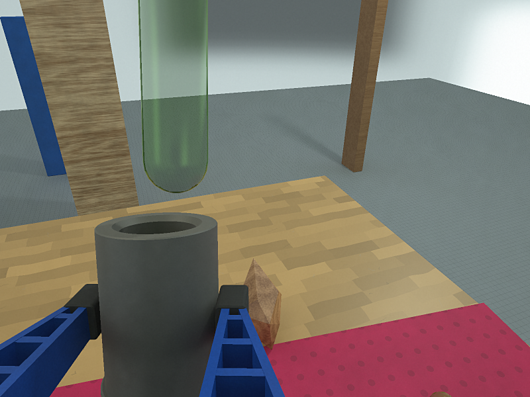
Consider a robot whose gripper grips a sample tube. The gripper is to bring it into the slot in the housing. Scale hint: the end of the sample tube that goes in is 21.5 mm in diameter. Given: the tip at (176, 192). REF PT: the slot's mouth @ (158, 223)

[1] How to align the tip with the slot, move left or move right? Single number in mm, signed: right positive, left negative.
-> -6
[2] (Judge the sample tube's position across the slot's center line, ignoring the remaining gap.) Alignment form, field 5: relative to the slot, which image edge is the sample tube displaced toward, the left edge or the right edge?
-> Right edge
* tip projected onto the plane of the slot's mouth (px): (177, 220)
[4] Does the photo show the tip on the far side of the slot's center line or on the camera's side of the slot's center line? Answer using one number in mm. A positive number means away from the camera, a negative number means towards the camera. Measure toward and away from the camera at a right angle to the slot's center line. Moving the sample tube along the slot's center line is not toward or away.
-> 3
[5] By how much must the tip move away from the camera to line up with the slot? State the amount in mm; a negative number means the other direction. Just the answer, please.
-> -3
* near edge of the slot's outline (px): (157, 232)
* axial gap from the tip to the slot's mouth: 10 mm
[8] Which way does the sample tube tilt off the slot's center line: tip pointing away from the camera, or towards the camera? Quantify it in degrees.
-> away, 1°
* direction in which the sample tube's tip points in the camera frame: [-0.02, 0.99, 0.16]
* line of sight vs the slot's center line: 78°
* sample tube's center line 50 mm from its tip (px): (174, 38)
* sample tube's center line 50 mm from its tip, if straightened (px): (171, 38)
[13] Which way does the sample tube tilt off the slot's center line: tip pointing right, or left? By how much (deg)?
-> left, 1°
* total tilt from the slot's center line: 1°
